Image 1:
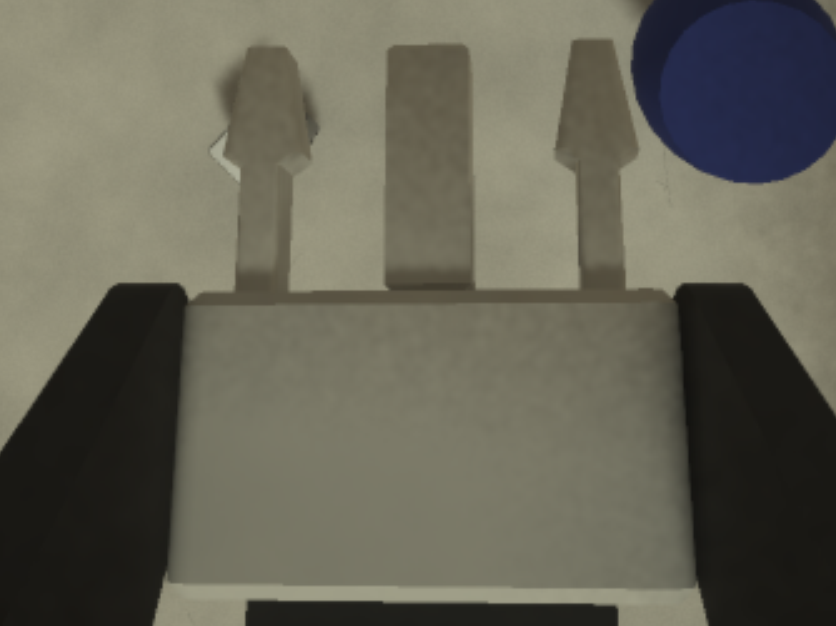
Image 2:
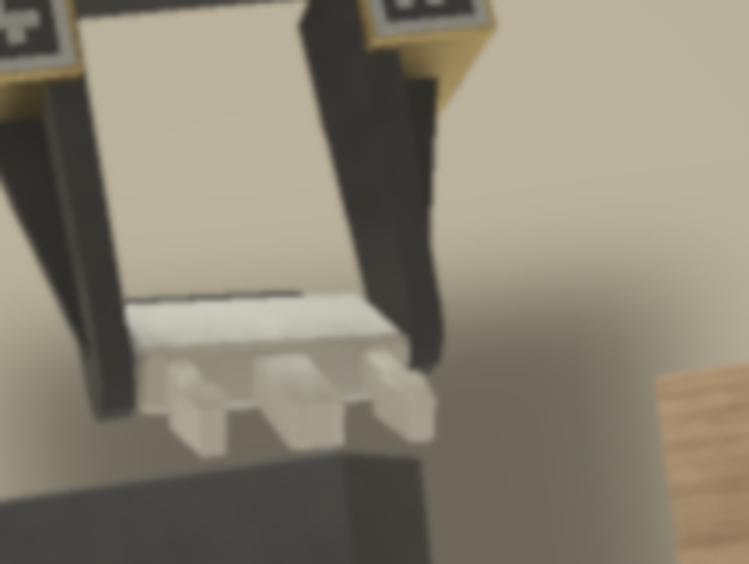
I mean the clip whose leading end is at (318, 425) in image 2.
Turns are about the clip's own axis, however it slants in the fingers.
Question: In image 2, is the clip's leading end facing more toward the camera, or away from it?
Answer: Toward
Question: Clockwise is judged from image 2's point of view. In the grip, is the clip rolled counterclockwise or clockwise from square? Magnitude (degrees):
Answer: 5° clockwise
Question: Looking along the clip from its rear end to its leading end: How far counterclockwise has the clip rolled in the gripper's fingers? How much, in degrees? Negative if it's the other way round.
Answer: 5
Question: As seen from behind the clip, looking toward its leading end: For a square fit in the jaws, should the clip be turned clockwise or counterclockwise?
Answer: Clockwise
